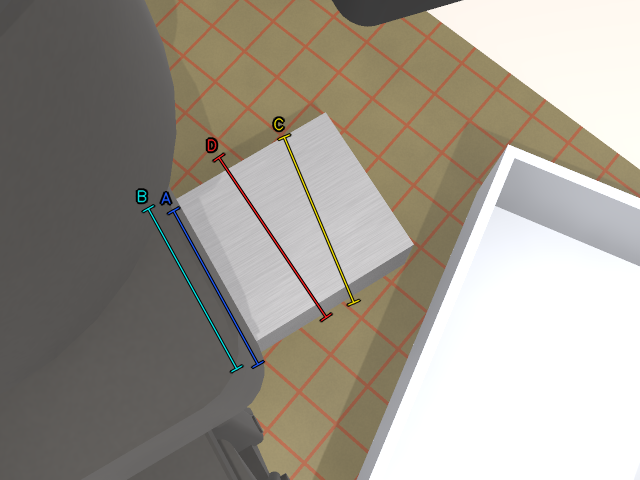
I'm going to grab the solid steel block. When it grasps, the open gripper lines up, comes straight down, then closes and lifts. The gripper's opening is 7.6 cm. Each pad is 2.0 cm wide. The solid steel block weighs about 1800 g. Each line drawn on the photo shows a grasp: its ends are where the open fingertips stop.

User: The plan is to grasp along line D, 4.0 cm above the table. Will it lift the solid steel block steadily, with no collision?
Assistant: No
